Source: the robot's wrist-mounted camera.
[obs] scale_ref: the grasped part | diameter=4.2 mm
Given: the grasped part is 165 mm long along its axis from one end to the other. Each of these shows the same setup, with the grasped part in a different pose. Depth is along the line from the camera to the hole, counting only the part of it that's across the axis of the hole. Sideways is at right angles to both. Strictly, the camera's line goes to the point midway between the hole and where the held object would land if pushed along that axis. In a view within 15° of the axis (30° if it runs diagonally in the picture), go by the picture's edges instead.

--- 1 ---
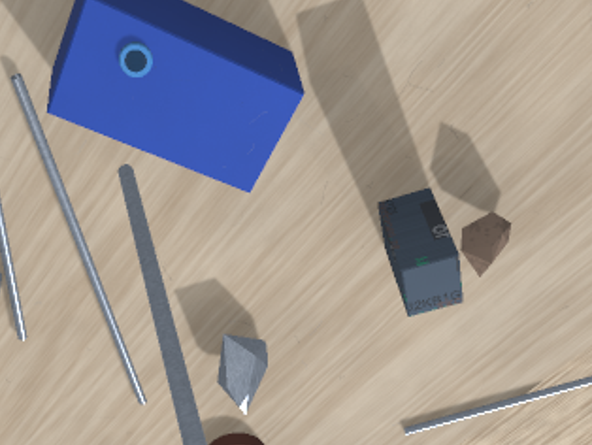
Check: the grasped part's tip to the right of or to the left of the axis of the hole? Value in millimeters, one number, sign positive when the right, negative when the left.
-3
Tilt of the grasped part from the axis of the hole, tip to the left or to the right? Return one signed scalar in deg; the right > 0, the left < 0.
-7
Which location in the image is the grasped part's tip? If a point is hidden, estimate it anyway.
(125, 171)
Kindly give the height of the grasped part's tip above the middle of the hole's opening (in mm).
64 mm

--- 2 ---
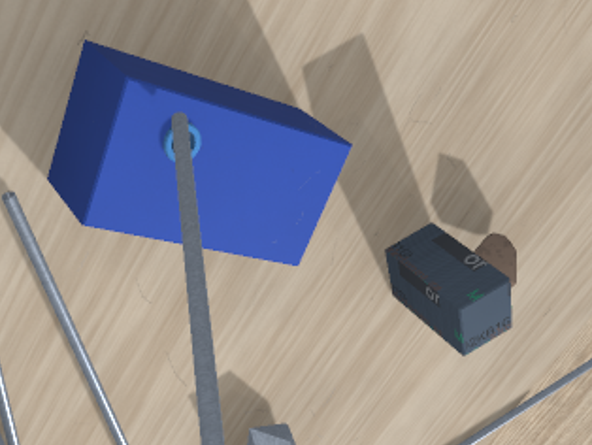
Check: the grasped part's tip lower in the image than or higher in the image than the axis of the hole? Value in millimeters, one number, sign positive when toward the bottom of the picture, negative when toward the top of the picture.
-4
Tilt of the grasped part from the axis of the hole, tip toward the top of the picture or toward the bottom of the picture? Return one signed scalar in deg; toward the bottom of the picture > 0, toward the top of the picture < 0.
-20
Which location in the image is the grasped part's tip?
(179, 119)
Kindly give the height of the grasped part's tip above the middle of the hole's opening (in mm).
3 mm

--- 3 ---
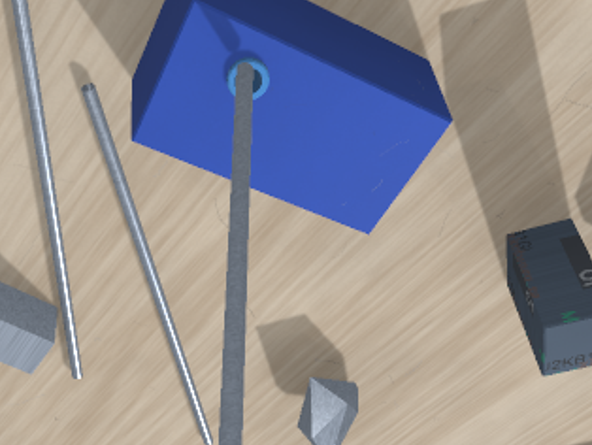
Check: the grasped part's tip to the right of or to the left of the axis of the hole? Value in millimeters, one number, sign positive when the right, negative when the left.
0
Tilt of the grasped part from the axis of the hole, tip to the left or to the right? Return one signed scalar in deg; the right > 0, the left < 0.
6
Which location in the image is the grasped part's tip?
(244, 70)
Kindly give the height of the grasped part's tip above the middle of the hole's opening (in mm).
2 mm

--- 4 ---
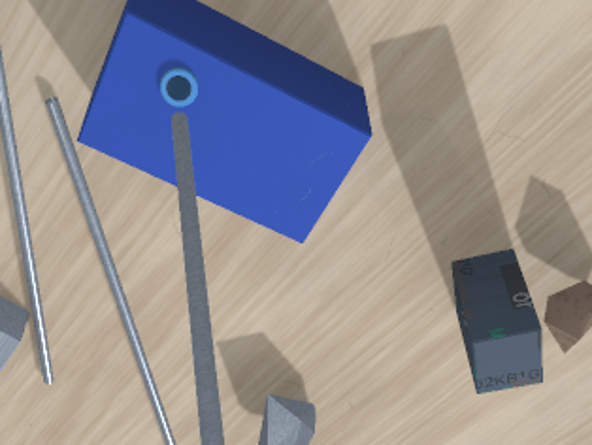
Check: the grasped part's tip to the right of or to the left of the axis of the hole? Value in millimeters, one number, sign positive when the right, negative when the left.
1
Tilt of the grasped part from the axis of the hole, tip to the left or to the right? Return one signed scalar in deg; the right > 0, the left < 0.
-8
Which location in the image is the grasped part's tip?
(179, 119)
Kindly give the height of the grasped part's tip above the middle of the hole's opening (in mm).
22 mm

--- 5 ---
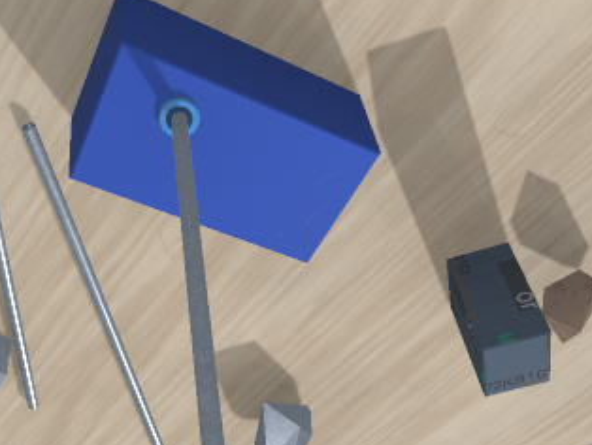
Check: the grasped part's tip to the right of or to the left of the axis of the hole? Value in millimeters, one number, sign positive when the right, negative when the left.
0
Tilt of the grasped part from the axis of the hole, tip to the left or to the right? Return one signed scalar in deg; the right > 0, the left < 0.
0
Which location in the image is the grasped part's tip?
(179, 119)
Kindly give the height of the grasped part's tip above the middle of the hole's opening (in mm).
0 mm

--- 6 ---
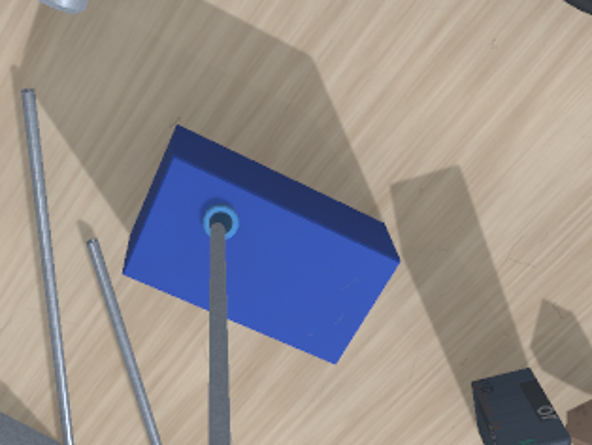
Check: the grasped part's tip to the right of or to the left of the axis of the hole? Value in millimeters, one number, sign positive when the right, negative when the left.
-1
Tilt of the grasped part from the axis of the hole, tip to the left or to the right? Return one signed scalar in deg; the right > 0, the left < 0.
0
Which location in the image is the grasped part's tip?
(217, 229)
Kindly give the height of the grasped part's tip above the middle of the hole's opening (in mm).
11 mm

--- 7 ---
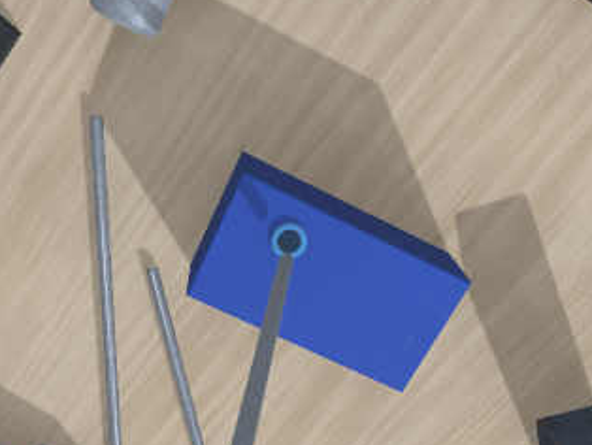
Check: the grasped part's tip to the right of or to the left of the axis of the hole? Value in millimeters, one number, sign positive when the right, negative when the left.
-2
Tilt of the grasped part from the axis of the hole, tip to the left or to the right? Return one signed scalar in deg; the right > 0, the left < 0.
8
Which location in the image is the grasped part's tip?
(286, 260)
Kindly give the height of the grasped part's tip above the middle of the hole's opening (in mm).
6 mm

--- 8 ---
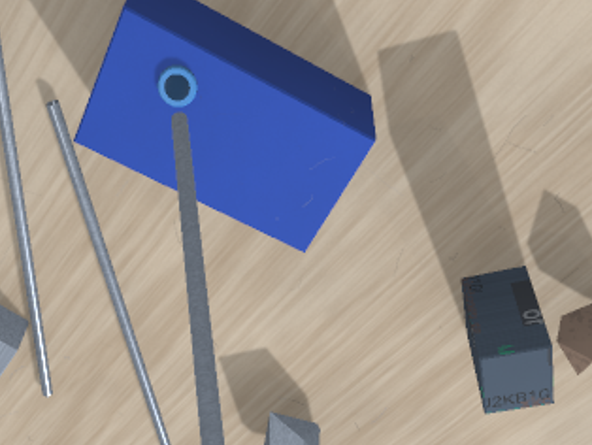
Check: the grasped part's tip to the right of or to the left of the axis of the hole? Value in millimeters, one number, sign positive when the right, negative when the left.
3
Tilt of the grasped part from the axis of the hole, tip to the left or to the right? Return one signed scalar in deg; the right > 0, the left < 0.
-11
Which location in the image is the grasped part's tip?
(179, 119)
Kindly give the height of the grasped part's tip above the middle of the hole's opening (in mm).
16 mm
